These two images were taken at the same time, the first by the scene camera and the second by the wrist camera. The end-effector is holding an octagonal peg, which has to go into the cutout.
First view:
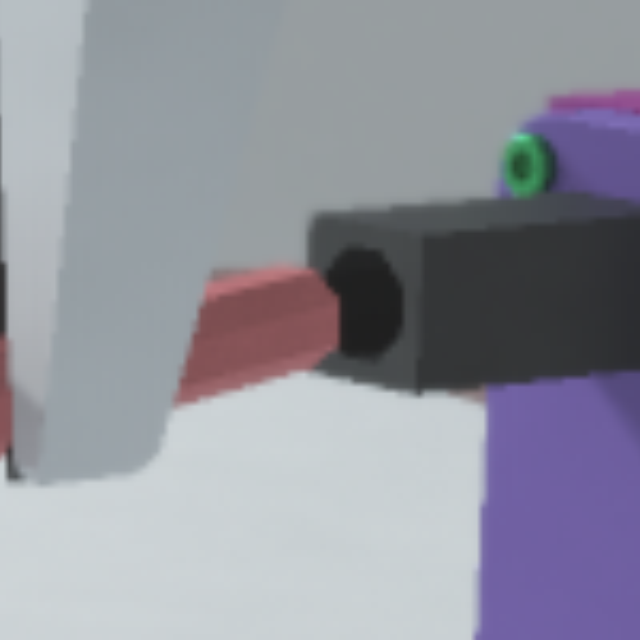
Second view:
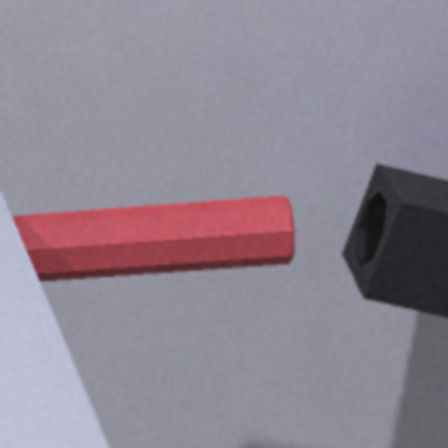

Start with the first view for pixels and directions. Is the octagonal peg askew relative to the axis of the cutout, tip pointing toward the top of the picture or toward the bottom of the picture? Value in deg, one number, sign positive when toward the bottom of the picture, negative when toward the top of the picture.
-4

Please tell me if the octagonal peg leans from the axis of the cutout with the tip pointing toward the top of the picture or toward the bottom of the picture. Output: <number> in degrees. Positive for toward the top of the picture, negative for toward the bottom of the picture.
4

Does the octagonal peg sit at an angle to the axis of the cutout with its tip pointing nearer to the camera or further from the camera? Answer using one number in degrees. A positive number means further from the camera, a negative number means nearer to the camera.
18

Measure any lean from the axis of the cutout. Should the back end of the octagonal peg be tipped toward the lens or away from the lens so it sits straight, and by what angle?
Away from the lens, 18°

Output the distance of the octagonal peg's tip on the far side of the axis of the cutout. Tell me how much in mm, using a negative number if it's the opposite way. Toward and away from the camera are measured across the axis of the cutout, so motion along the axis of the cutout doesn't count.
-2.7

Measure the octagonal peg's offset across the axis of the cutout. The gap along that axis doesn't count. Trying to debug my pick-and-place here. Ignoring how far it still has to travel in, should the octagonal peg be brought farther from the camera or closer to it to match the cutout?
Farther
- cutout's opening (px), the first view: [362, 304]
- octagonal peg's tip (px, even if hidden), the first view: [297, 316]
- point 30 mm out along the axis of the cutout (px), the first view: [124, 328]
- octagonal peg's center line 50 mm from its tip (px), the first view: [27, 390]
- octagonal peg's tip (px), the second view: [290, 229]
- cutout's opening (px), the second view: [370, 229]
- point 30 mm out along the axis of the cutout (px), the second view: [168, 182]
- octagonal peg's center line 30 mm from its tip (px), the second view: [82, 244]
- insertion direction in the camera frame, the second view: [0.97, 0.22, 0.07]
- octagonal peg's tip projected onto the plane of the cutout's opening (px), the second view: [363, 246]
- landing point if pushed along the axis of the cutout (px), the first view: [382, 307]
